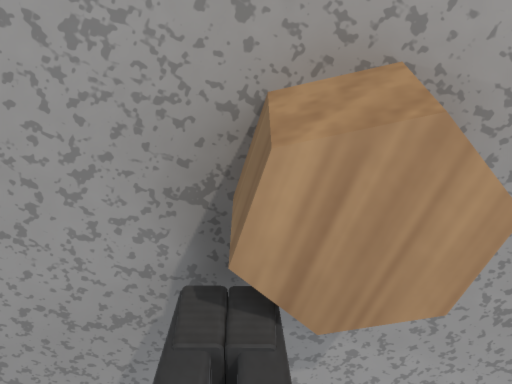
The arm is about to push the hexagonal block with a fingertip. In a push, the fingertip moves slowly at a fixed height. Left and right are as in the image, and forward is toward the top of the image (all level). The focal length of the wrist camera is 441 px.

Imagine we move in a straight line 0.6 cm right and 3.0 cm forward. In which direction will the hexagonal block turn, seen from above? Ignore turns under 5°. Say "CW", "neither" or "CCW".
CW

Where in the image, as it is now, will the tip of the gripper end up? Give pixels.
(255, 211)

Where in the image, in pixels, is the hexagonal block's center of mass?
(357, 204)

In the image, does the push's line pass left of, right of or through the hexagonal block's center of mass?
Left of it
